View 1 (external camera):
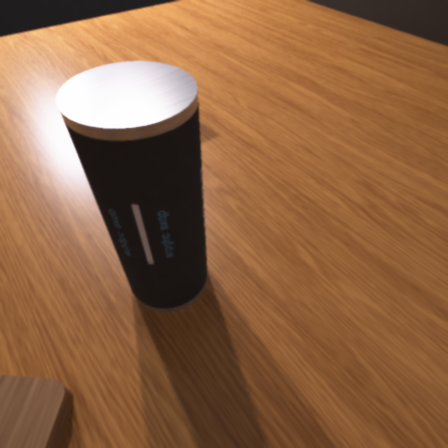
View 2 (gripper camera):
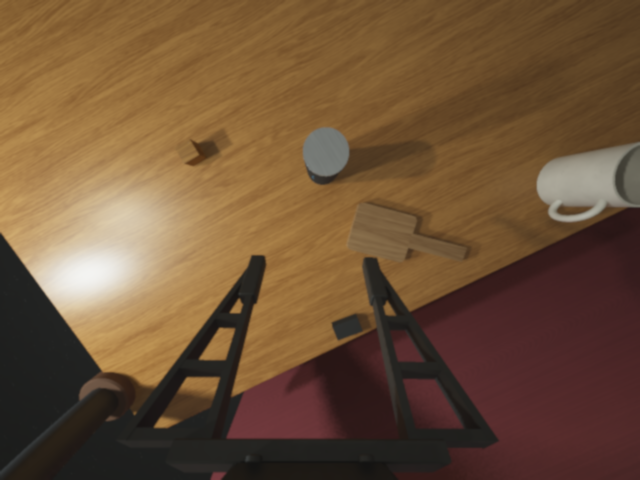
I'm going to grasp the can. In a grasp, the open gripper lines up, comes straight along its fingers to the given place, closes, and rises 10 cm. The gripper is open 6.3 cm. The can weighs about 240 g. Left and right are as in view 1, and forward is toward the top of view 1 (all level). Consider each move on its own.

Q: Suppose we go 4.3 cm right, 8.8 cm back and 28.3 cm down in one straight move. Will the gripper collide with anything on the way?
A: Yes.

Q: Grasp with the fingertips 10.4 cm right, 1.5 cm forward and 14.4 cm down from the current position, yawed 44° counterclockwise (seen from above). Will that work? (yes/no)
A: yes

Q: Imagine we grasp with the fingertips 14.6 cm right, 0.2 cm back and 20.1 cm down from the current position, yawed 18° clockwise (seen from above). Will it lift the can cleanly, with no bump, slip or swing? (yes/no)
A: yes
